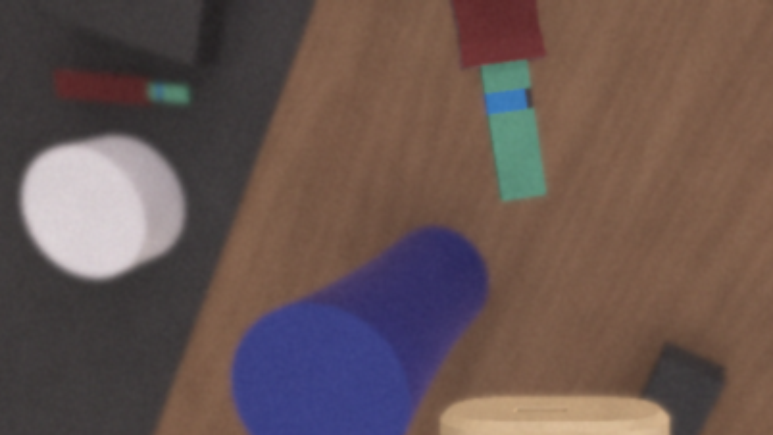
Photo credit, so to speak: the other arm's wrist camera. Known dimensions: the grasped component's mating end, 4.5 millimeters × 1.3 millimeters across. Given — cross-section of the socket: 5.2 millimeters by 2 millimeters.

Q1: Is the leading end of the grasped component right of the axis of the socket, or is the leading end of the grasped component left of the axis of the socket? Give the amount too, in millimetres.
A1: Left, 1.5 mm
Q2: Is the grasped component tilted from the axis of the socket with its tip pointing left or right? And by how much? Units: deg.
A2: Right, 8°
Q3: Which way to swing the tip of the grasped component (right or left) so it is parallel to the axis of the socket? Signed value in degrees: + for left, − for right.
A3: +8
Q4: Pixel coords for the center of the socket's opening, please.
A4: (540, 409)
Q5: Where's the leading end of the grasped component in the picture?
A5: (523, 198)
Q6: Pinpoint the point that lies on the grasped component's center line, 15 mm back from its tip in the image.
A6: (499, 38)
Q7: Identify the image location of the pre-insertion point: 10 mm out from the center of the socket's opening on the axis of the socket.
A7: (539, 315)
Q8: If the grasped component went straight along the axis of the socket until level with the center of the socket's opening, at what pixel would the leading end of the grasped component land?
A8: (526, 409)
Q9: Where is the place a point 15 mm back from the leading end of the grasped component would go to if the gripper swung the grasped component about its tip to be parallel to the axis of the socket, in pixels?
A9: (521, 36)
